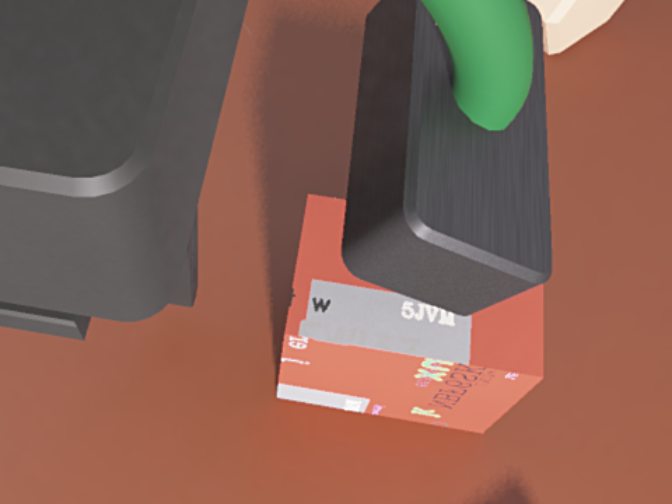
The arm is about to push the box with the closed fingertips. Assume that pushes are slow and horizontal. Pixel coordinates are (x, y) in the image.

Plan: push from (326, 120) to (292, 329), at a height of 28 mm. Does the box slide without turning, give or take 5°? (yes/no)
no
